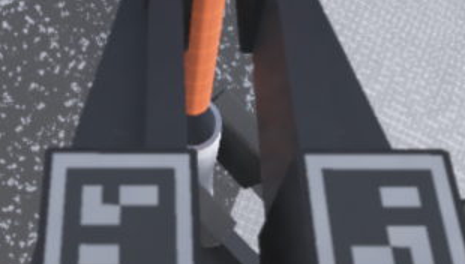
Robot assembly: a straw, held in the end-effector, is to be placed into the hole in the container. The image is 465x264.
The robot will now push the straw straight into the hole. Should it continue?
Yes. It's lined up and straight, so slide it straight in.
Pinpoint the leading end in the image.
[192, 98]
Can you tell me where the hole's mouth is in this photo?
[191, 122]
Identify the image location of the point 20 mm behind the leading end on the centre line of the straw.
[196, 57]
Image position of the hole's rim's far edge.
[193, 99]
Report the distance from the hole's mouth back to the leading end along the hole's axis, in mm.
12
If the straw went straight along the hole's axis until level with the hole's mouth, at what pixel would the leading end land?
[190, 119]
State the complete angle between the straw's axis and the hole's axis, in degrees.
0
